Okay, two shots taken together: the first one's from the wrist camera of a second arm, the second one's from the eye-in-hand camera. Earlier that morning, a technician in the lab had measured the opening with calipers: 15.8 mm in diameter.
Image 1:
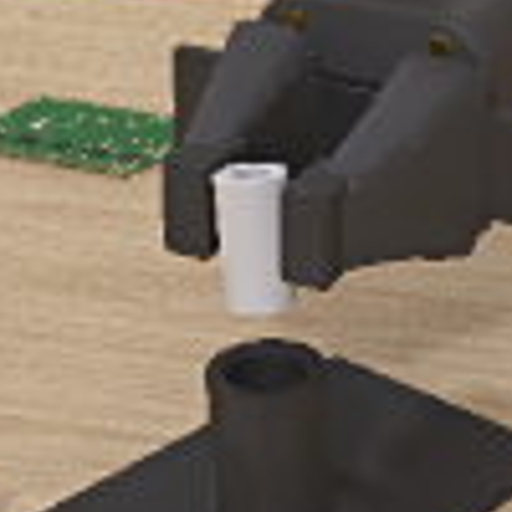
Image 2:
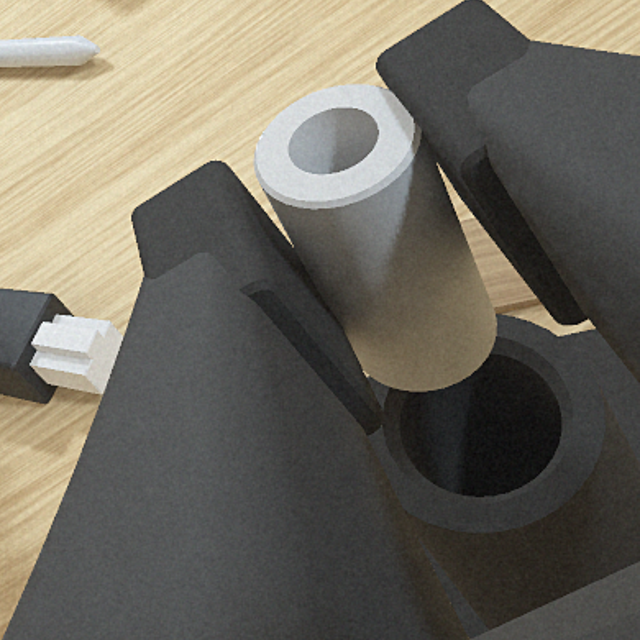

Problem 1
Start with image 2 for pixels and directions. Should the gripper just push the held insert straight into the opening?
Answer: Not yet. Tilt the held insert's back end 5° left and 3° away from the camera, pivoting on its bottom. Then push it straight in.
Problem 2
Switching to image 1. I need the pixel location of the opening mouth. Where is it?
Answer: (266, 367)
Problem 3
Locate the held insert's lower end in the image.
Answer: (262, 301)
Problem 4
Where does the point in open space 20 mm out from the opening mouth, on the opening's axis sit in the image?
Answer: (262, 275)
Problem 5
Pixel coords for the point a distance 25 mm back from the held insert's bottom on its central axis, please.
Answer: (250, 176)
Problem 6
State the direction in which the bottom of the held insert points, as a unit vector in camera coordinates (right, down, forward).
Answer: [0.02, 0.94, 0.34]
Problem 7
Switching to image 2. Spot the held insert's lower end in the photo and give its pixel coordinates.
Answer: (418, 326)
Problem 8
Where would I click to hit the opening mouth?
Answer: (472, 413)
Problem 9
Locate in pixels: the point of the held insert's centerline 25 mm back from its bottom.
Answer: (335, 146)
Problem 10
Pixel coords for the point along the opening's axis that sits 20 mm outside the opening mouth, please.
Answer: (396, 294)
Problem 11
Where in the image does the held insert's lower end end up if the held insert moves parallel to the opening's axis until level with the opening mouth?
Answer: (472, 410)
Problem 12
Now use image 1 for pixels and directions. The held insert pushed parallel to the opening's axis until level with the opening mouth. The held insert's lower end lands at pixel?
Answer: (265, 367)
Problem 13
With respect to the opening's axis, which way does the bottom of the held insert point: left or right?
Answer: Right
